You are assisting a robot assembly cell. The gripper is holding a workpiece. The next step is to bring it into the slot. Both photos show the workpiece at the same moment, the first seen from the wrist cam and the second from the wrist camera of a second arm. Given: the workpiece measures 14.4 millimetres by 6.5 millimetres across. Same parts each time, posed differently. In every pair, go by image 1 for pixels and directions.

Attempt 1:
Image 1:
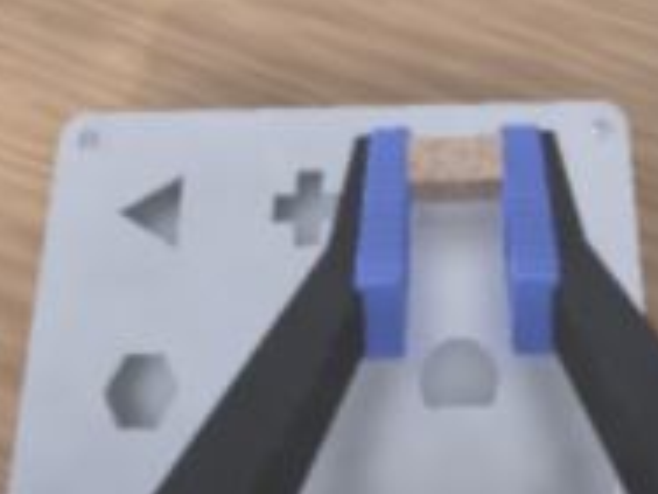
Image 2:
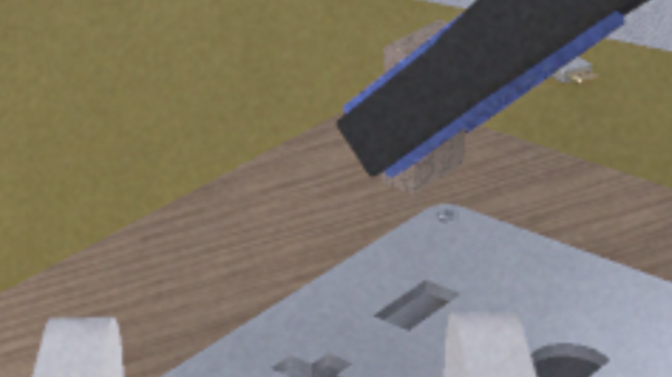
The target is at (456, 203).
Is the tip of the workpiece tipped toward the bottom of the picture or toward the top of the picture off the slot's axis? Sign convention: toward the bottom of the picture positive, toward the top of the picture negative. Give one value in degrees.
0
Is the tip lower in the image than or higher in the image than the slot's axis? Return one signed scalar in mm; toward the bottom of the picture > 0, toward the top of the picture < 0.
0
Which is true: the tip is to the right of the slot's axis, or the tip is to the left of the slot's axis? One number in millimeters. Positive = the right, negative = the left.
0
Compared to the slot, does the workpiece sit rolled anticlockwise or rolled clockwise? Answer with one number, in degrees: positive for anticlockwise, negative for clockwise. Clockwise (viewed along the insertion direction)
0
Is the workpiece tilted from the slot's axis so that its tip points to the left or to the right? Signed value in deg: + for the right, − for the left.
0
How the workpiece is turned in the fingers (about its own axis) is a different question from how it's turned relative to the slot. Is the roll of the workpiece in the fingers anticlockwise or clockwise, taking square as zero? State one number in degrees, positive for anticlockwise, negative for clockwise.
0

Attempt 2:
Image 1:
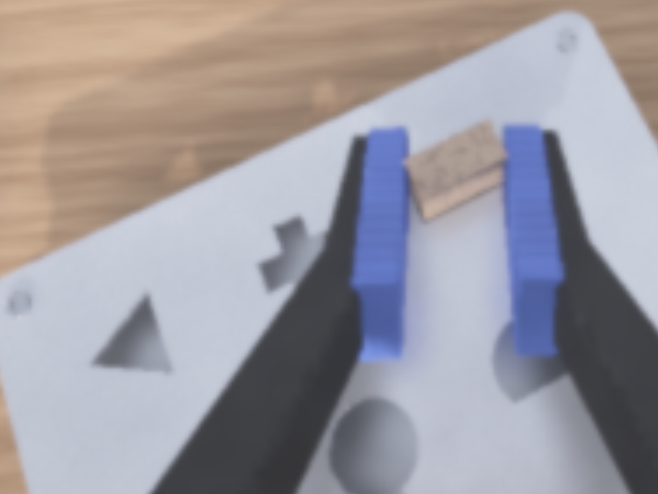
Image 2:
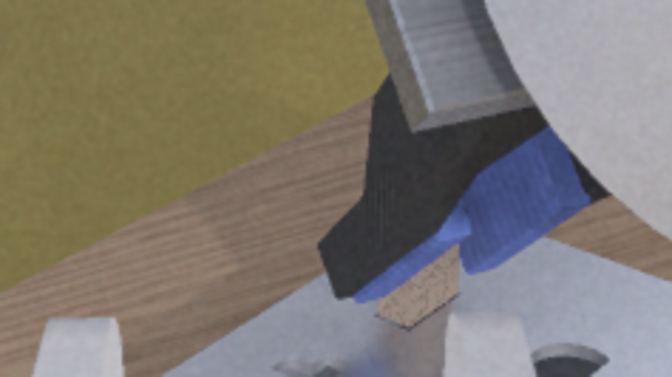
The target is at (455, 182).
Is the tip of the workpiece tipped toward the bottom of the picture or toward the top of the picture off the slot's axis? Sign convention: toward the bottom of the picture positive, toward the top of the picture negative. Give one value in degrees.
0
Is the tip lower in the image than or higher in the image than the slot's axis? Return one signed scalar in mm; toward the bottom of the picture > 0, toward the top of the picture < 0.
0
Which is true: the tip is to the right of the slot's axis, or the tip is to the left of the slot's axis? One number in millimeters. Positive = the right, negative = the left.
0
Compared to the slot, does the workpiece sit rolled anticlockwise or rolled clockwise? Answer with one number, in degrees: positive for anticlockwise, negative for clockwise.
0
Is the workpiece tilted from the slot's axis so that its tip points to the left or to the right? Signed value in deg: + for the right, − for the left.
0
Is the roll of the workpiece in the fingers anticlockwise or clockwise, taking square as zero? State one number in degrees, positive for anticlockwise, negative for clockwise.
+24

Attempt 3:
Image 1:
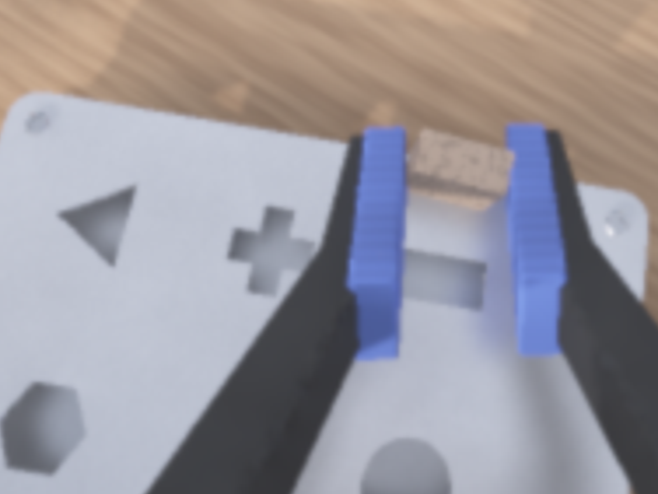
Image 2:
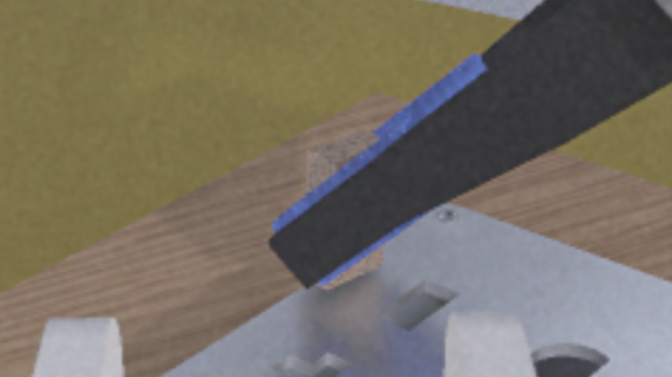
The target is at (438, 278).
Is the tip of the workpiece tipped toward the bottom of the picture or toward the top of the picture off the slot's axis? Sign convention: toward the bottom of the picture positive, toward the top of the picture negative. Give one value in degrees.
-1
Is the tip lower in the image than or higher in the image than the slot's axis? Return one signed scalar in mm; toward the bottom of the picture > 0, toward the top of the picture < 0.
-15
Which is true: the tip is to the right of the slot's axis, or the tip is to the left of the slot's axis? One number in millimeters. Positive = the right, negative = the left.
+1
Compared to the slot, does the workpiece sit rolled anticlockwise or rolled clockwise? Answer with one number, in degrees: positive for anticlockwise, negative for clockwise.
-4
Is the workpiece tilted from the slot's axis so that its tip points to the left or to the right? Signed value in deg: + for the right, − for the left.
-4
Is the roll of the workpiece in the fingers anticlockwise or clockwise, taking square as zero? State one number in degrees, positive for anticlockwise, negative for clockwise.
-15

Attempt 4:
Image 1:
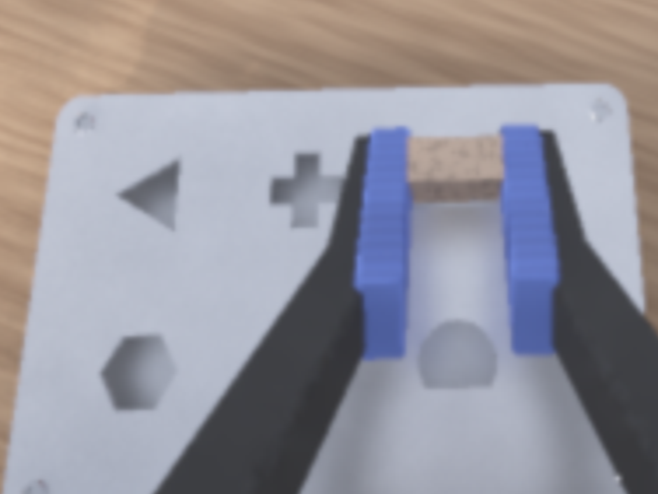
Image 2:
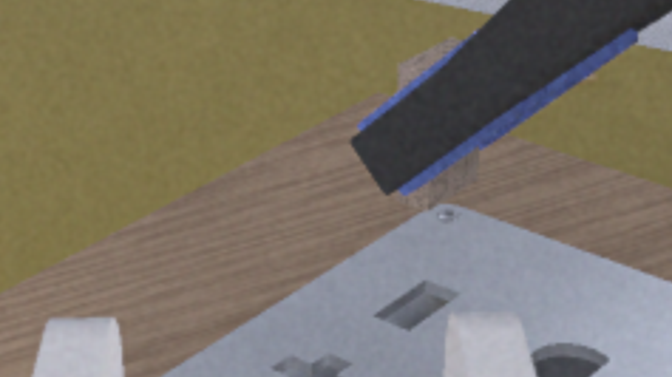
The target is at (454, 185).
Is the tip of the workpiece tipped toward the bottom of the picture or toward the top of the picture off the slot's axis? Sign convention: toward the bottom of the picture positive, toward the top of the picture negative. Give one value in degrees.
+1
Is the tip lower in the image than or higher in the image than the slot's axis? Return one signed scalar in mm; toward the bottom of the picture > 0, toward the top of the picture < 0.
+3
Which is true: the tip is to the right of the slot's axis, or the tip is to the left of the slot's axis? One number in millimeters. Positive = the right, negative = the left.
0
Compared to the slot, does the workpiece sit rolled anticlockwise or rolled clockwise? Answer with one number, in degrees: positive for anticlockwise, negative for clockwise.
0
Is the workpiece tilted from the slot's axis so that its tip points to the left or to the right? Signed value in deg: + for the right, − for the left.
0
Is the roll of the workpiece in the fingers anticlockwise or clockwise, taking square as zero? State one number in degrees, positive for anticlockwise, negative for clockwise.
0

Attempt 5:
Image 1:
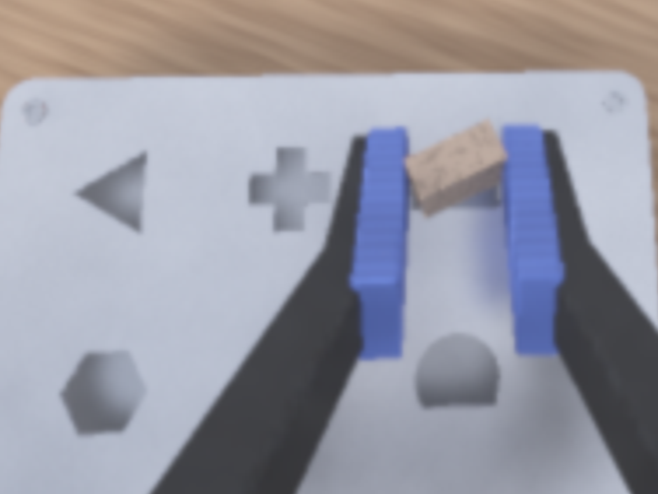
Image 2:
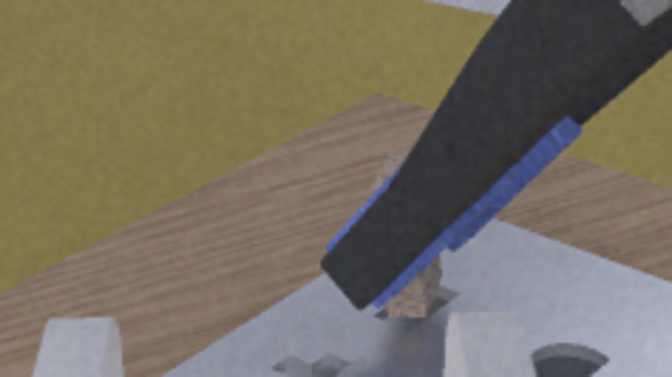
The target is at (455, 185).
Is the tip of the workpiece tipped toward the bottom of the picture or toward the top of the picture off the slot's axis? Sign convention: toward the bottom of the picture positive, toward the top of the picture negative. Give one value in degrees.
+8
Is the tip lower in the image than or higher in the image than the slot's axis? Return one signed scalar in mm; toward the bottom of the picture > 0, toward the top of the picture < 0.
0
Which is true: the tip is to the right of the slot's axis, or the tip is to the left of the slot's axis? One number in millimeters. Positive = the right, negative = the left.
0
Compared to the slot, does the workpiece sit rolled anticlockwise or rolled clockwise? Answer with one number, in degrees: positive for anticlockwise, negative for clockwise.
+24
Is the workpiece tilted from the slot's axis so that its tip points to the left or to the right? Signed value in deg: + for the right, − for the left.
+3
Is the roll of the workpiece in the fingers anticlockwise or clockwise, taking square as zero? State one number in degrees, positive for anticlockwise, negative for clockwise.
+24
